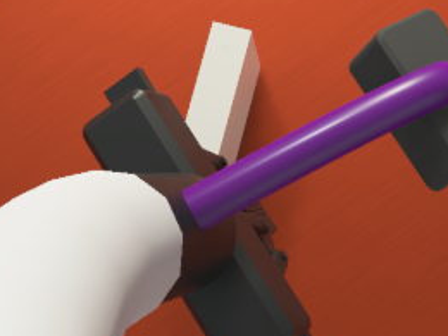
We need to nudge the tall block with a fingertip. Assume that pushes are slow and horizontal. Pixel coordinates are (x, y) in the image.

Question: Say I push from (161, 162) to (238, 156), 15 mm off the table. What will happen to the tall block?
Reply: It slides, and turns counterclockwise by about 40° (seen from above).
